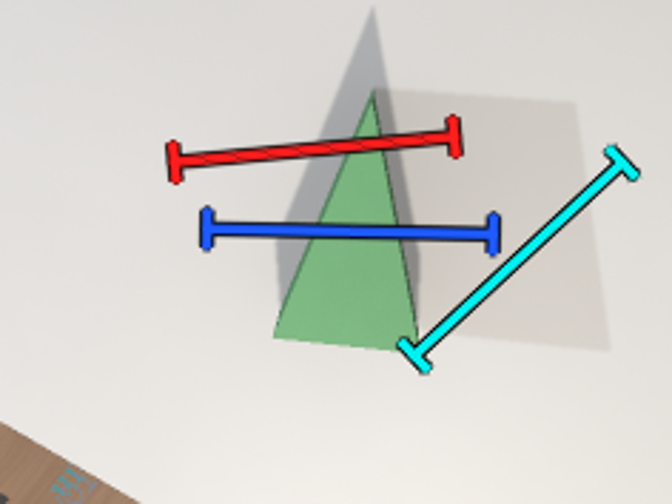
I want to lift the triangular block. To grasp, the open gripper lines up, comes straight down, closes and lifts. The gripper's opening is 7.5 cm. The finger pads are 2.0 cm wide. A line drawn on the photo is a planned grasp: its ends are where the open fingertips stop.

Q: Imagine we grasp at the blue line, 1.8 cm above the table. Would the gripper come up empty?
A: No
